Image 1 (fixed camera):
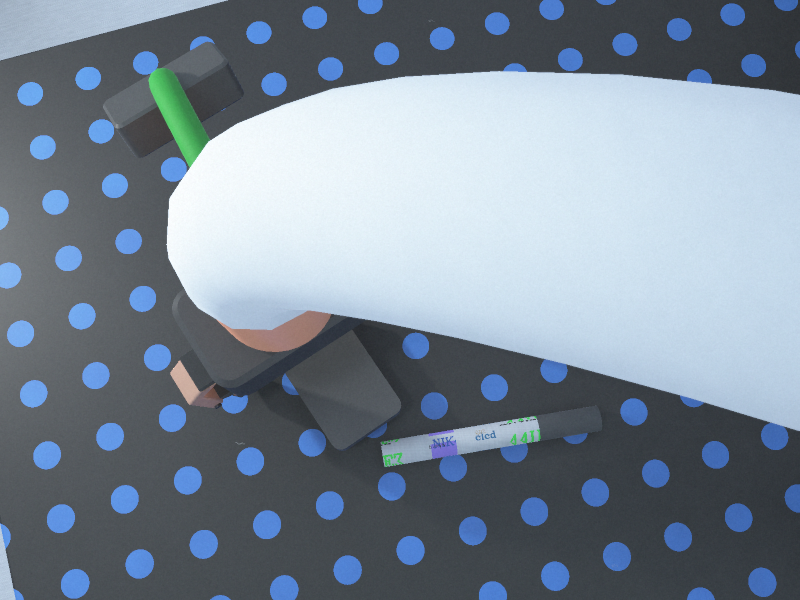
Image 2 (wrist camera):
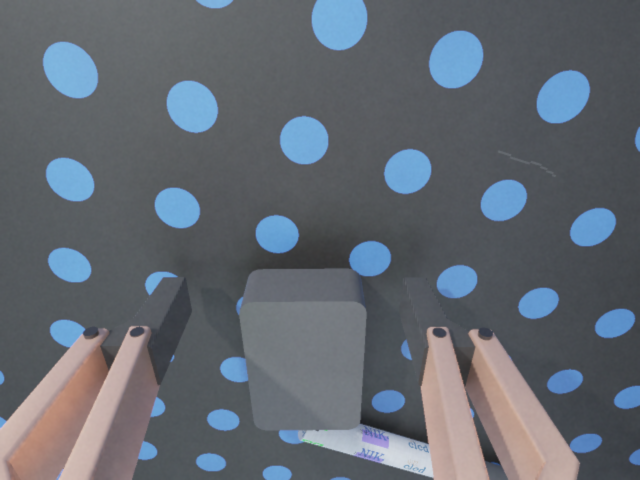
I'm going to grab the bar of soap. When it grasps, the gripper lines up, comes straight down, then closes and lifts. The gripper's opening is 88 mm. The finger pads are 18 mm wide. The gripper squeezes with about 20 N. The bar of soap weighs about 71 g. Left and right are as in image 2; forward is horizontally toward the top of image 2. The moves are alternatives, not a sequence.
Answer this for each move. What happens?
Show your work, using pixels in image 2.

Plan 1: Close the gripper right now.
Open fingertips: [189, 295] and [400, 295]
Their height above the table: 12 mm
Way in: clear.
The fingers overlap it by 10 mm from their tips.
Width at the pads: 50 mm
Once gripped, the pads press on it head-on.
Weight: about 71 g
Center of mass: [305, 353], 34 mm horizontally from the middle of where it's gripped
The pads can hold that.
Answer: It's held firmly, and lifts cleanly.

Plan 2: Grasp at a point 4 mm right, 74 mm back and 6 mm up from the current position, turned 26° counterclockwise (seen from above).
Open fingertips: [231, 448] and [391, 397]
Their height above the table: 19 mm
Way in: clear.
The fingers overlap it by 4 mm from their tips.
They meet a corner or a slope.
That's too steep for friction to hold.
Answer: It slips out as the fingers close.

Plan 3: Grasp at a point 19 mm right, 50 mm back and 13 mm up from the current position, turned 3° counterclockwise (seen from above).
Open fingertips: [241, 405] and [437, 399]
Their height above the table: 25 mm
Way in: clear.
Between the pads: nothing. They close 2 mm short of it.
Answer: The fingers miss it, and close on air.

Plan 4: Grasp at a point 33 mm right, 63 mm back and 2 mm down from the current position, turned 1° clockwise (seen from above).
Open fingertips: [276, 393] and [453, 396]
Their height above the table: 10 mm
Way in: a finger hits the bar of soap at [257, 426].
Answer: A finger hits the bar of soap on the way in.

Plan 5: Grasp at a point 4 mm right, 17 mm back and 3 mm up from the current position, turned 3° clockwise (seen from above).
Open fingertips: [201, 325] and [406, 334]
Their height above the table: 15 mm
Way in: clear.
The fingers overlap it by 8 mm from their tips.
Width at the pads: 51 mm
Once gripped, the pads press on it head-on.
Weight: about 71 g
Center of mass: [305, 353], 17 mm horizontally from the middle of where it's gripped
The pads can hold that.
Answer: It's held firmly, and lifts cleanly.
